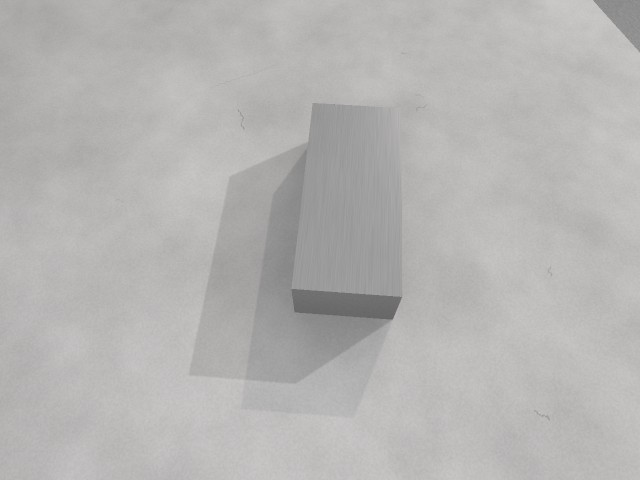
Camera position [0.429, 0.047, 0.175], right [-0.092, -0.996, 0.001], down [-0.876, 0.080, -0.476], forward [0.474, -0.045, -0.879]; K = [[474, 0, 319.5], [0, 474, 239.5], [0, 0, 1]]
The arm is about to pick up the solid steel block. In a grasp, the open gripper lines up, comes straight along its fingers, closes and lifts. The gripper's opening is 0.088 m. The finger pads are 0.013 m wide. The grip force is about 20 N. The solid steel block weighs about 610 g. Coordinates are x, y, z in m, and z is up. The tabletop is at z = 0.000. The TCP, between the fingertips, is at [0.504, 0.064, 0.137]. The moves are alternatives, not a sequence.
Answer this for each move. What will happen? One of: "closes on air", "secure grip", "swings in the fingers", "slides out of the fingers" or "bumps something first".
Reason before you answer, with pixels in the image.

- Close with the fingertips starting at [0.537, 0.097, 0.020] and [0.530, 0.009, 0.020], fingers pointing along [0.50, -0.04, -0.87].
Open fingertips: [166, 197] and [390, 196]
Their height above the table: 0.020 m
Way in: a finger hits the solid steel block at [393, 212].
Answer: bumps something first

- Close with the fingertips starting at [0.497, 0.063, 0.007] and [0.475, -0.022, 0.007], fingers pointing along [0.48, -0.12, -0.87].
Open fingertips: [258, 297] and [494, 332]
Their height above the table: 0.007 m
Way in: clear.
The fingers overlap it by 0.013 m from their tips.
They meet a corner or a slope.
That's too steep for friction to hold.
Answer: slides out of the fingers

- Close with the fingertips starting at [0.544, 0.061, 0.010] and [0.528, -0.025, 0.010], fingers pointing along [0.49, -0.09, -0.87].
Open fingertips: [259, 191] and [469, 206]
Their height above the table: 0.010 m
Way in: clear.
The fingers overlap it by 0.020 m from their tips.
Width at the pads: 0.037 m
Once gripped, the pads press on it head-on.
Weight: about 610 g
Center of mass: [350, 205]
The pads can hold that.
Answer: secure grip

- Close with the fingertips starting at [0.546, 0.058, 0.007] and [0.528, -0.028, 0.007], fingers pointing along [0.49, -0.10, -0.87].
Open fingertips: [268, 189] and [476, 209]
Their height above the table: 0.007 m
Way in: clear.
The fingers overlap it by 0.023 m from their tips.
Width at the pads: 0.037 m
Once gripped, the pads press on it head-on.
Weight: about 610 g
Center of mass: [350, 205]
The pads can hold that.
Answer: secure grip

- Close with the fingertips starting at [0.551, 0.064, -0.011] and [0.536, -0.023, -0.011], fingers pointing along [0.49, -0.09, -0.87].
Open fingertips: [258, 202] and [448, 215]
Their height above the table: -0.011 m
Way in: a finger hits the table at [455, 229].
Answer: bumps something first
